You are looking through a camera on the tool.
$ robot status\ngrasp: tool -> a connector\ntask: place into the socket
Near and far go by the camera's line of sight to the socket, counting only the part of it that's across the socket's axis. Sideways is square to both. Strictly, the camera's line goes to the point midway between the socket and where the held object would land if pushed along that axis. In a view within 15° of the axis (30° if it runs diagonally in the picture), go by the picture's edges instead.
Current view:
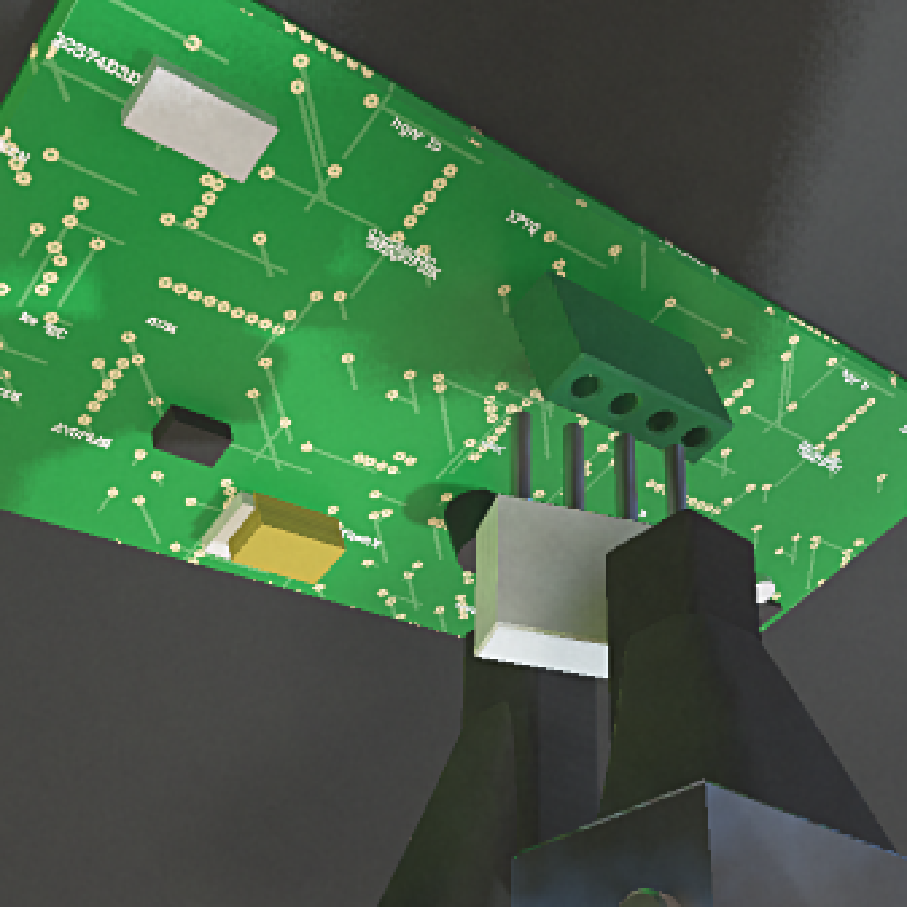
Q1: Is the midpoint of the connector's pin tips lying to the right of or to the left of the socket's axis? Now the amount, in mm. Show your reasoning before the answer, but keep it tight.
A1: Leading end at (598, 434), socket at (642, 414)
Gap along the axis ≈ 2.1 mm
Pushed straight in, it lands at (592, 418)
Its miss has a component of 48.0 px to the left
Scale that way ≈ 10.78 px/mm
Offset = 48.0 / 10.78 = 4.5 mm
=> Left, 4.5 mm

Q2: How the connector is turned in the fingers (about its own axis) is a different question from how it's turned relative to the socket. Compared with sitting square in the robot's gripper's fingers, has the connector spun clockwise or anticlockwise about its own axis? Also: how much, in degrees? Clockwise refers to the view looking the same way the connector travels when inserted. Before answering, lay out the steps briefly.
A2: Across its leading end, its midline runs from (511, 415) to (682, 452)
Square in the fingers, that would run from (529, 395) to (662, 470)
So it's rolled about 22° anticlockwise
=> Anticlockwise, 22°

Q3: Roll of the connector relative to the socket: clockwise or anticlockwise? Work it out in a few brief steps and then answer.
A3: Across its leading end, its midline runs from (511, 415) to (682, 452)
Matched to the socket, that would run from (529, 395) to (662, 470)
So it's rolled about 22° anticlockwise
=> Anticlockwise

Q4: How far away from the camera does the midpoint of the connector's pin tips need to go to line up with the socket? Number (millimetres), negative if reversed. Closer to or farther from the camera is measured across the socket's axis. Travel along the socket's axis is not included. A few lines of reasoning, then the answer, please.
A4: Leading end at (598, 434), socket at (642, 414)
Gap along the axis ≈ 2.1 mm
Pushed straight in, it lands at (592, 418)
Its miss has a component of 17.4 px nearer to the camera
Scale that way ≈ 7.02 px/mm
Offset = 17.4 / 7.02 = 2.5 mm
=> 2.5

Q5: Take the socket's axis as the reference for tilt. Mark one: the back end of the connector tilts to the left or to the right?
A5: left

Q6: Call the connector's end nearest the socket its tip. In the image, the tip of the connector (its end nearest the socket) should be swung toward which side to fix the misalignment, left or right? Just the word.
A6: left
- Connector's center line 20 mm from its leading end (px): (603, 622)
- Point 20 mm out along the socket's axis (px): (714, 576)
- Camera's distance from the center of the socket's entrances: 13.5 cm
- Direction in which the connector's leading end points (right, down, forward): [0.01, -0.89, 0.46]
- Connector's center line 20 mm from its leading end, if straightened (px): (667, 601)
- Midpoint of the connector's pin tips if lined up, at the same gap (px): (649, 430)
